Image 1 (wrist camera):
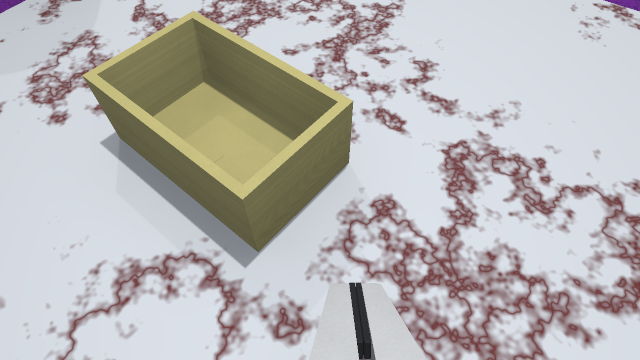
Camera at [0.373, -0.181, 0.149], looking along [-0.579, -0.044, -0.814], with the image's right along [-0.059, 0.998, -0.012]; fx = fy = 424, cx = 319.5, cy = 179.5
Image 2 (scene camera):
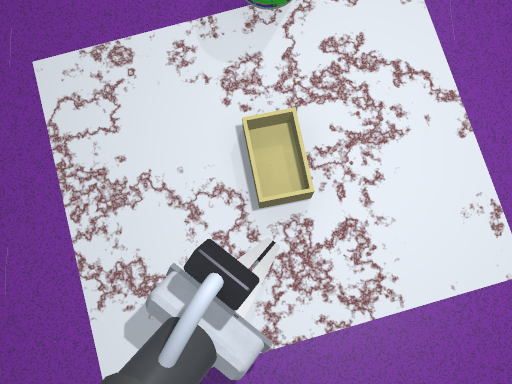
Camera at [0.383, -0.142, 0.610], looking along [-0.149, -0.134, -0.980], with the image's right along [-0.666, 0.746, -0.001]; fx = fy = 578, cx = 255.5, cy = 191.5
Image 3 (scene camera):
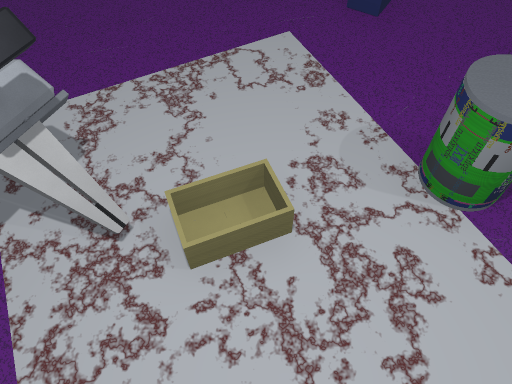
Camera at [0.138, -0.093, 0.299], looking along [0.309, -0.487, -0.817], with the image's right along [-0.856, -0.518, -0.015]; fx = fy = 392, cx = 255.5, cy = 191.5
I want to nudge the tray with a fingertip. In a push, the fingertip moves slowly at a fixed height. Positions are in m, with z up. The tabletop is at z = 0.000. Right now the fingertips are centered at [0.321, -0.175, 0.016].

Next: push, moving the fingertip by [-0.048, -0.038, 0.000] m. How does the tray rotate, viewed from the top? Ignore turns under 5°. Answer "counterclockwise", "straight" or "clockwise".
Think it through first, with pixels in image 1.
The push goes from [354, 289] to [259, 166].
In image 1, it goes mostly up.
The center of mass is at [224, 127].
The push's line passes through the center of mass.
Pushing up, through the center of mass, slides it with almost no turn.
Answer: straight

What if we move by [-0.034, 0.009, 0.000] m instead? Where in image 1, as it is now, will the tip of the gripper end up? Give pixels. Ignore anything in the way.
[380, 201]

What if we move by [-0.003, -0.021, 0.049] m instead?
[275, 196]

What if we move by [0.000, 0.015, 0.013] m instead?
[406, 276]
